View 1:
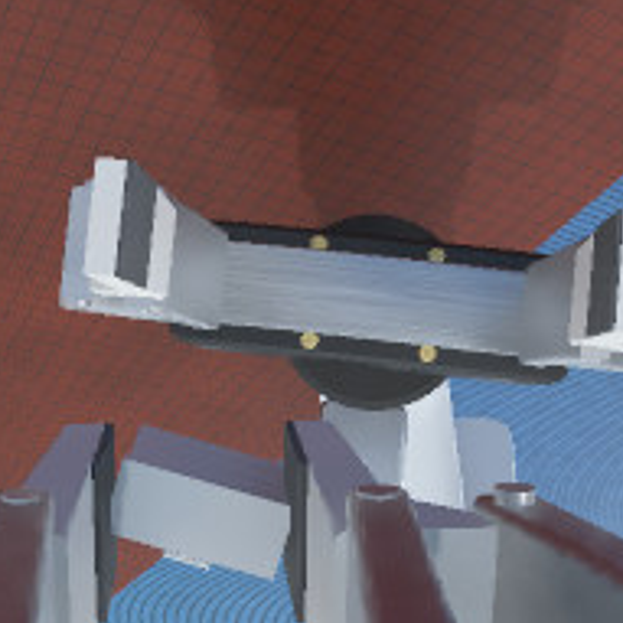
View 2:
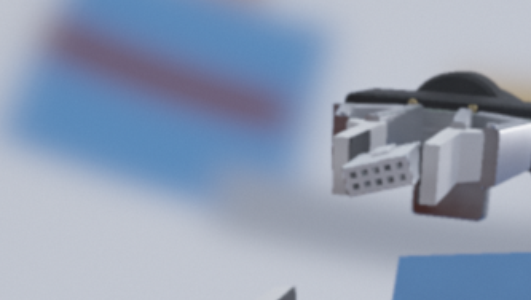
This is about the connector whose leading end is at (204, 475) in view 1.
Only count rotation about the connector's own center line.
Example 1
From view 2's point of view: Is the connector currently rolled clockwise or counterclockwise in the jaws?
Counterclockwise

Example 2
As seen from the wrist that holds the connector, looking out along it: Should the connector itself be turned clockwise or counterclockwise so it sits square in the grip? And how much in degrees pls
Counterclockwise, 17°

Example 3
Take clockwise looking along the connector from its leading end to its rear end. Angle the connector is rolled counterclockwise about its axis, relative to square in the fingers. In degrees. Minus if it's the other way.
17

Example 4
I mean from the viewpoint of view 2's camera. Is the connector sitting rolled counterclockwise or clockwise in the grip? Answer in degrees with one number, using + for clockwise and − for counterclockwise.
-17
